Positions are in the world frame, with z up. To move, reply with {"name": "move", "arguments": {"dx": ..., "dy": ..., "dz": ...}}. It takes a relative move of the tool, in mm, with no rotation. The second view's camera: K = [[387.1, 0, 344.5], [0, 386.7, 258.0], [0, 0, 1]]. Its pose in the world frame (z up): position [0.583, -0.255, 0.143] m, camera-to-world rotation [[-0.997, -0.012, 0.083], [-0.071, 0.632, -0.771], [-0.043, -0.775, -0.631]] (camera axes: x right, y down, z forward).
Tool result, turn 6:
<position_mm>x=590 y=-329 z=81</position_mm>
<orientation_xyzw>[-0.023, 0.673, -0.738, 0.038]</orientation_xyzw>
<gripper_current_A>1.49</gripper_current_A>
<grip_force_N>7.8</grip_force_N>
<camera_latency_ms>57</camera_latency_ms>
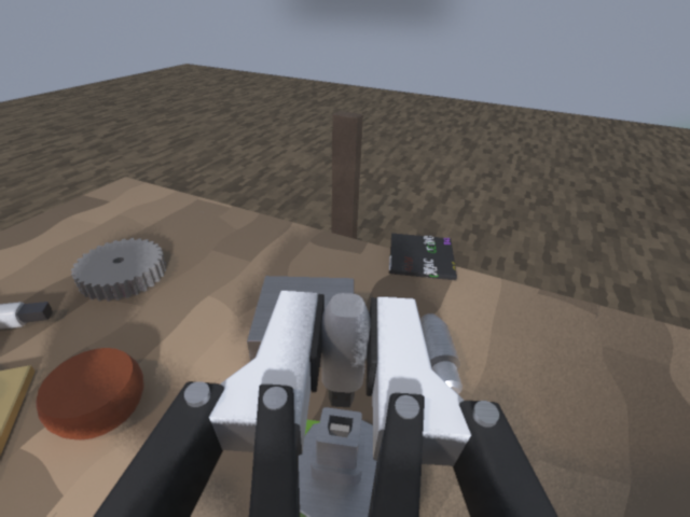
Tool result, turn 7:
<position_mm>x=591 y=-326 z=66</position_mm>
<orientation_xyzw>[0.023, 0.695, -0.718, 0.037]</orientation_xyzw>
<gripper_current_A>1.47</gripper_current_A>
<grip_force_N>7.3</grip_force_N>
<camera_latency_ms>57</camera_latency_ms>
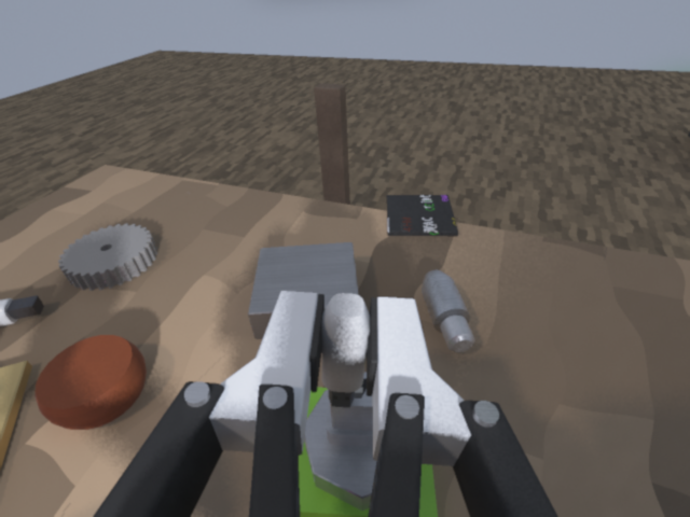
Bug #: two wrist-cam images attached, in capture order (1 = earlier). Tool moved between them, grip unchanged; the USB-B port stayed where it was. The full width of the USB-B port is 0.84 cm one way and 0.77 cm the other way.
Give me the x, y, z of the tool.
x=591 y=-326 z=66
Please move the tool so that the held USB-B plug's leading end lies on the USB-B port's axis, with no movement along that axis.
{"name": "move", "arguments": {"dx": -3, "dy": -6, "dz": 0}}
